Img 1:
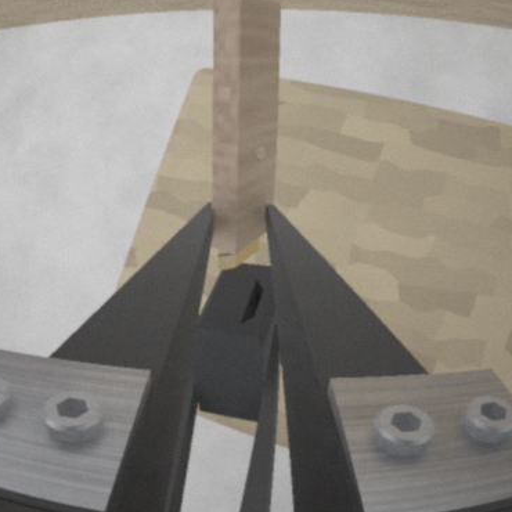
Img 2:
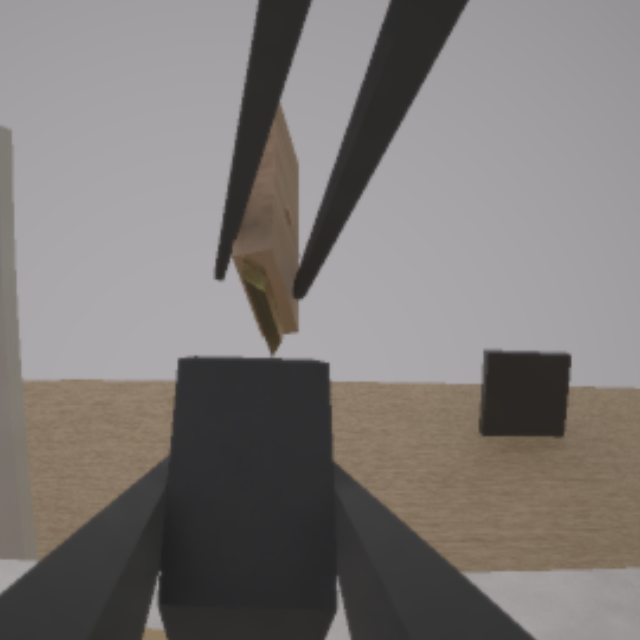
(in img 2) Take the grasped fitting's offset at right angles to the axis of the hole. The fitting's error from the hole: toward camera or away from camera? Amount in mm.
Toward camera, 3 mm.
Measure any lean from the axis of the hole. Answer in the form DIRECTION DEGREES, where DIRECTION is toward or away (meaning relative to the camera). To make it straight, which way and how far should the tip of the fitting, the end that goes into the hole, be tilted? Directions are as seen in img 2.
away 8
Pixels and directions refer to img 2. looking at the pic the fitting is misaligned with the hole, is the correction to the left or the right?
to the right
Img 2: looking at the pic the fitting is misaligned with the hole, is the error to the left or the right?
to the left
